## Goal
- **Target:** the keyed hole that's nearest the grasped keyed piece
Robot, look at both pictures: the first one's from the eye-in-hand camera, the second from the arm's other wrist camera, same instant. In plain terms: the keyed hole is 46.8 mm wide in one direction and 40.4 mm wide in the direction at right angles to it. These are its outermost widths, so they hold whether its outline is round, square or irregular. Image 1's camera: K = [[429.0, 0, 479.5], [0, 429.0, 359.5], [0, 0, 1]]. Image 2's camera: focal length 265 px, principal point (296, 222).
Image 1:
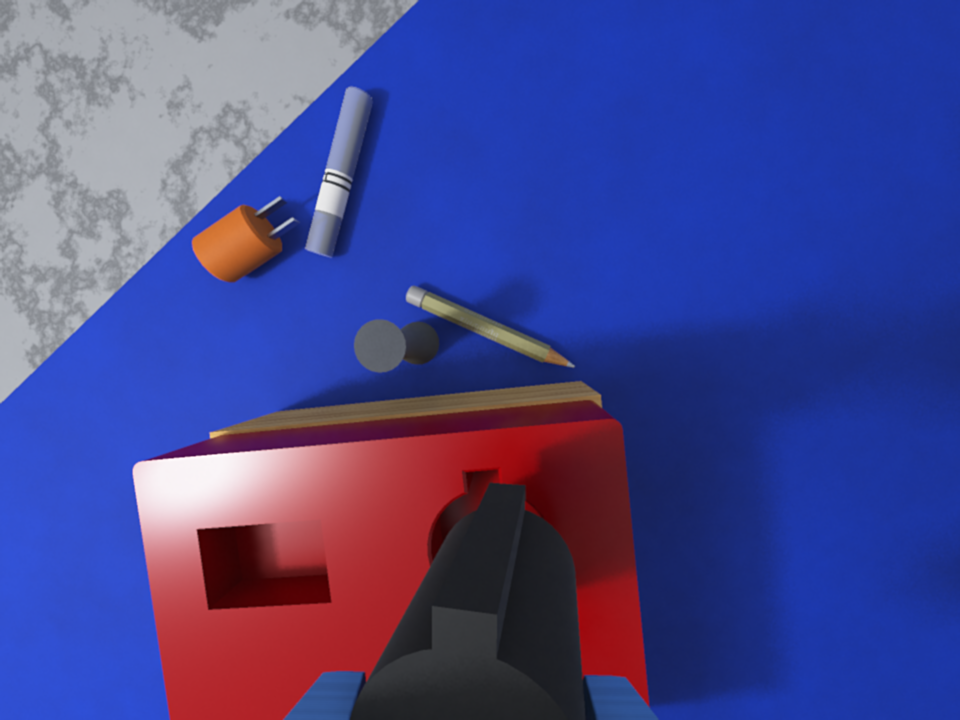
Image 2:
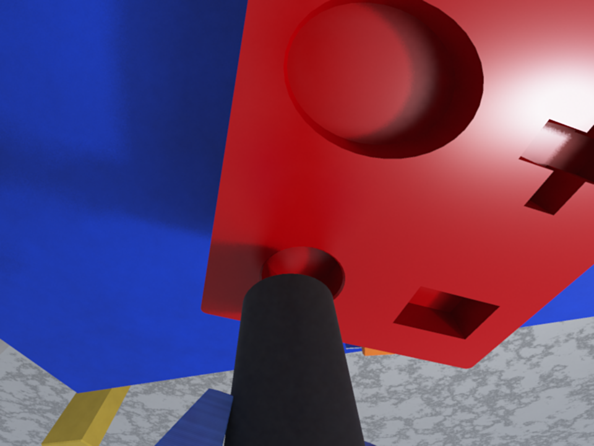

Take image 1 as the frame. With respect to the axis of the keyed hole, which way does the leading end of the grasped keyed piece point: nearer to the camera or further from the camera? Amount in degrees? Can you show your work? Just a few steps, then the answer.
If it were straight, the grasped keyed piece would be seen about 30° from end-on
It's seen about 30° from end-on
Its rear end leans 30 - 30 = 0°
Answer: 0°
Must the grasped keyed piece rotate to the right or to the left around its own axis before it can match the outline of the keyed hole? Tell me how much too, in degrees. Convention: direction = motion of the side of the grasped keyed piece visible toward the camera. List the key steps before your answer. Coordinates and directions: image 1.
Across its leading end, its midline runs from (440, 564) to (575, 580)
Matched to the keyed hole, that would run from (440, 572) to (574, 571)
So it's rolled about 7° to the right
Answer: Left, 7°
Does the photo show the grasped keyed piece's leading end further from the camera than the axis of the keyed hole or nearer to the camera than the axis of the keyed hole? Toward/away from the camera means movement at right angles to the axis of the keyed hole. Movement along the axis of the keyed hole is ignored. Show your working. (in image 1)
Image 1: leading end at (505, 572), keyed hole at (490, 550)
Image 2: leading end at (288, 306), keyed hole at (302, 280)
Let g be the gap along the axis, d the offset away from image 1's camera, and s the offset to the right in image 1
s ≈ 5.3 mm
In image 1 it looks 5.1 mm out along the axis: 0.46 g + 0.89 d - 0.03 s = 5.1
In image 2 it looks 11.2 mm out along the axis: 0.7 g - 0.64 d - 0.33 s = 11.2
Solving: g = 16.2 mm, d = -2.5 mm
Answer: Nearer
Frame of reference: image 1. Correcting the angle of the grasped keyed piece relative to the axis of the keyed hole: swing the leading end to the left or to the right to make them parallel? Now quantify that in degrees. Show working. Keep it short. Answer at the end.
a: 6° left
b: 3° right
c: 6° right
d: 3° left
Leading end at (505, 572)
30 mm back along its center line: (489, 645)
If it were straight, that would be at (502, 646)
The difference has a component of 13.0 px to the left
At about 4.52 px/mm, that's 13.0 / 4.52 = 2.9 mm
Its rear end leans asin(2.9 / 30) = 6° that way, so its leading end points to the right
Answer: a
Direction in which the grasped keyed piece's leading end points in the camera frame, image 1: [0.18, -0.06, 0.98]
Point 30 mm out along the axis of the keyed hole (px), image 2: (301, 334)
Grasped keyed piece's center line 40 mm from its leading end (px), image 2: (292, 409)
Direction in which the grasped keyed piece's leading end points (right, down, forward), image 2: [-0.06, -0.56, 0.83]
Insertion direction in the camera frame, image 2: [0.03, -0.53, 0.85]
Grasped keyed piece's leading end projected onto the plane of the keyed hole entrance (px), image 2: (290, 279)
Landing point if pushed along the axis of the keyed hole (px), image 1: (506, 545)
